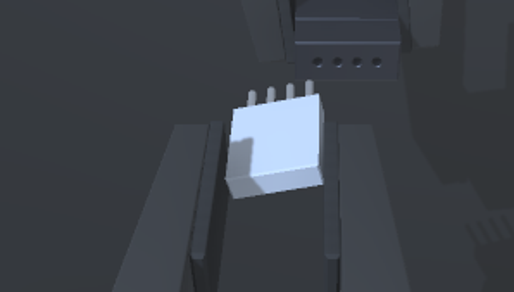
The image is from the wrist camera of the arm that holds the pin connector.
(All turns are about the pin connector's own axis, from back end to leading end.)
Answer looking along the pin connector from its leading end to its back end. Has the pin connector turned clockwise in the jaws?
yes
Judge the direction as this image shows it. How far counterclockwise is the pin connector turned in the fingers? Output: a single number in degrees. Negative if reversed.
13
